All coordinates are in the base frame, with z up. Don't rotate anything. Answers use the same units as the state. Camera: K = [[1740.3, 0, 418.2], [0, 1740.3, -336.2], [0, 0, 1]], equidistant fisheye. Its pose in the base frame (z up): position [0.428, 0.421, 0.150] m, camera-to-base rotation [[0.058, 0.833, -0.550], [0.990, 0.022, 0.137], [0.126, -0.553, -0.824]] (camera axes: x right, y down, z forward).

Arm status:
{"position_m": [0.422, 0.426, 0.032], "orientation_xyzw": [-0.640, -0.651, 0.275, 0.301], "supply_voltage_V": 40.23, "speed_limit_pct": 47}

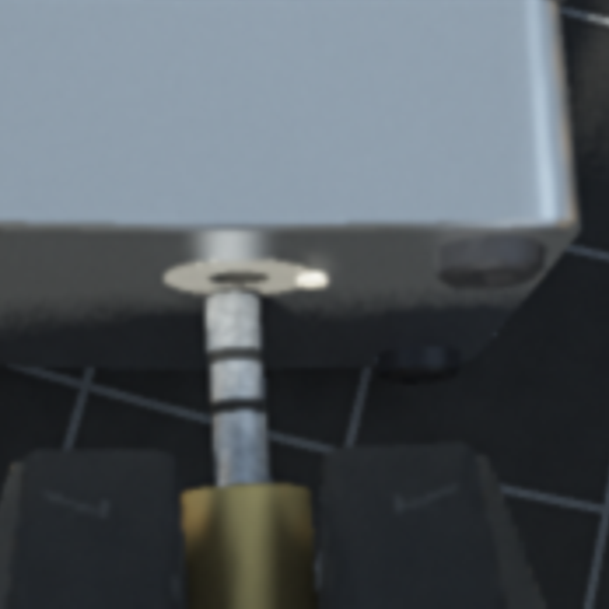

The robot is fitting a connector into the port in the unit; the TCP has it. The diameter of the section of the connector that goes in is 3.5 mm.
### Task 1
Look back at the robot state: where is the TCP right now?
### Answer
[0.422, 0.426, 0.032]

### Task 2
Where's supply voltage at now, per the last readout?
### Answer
40.23 V
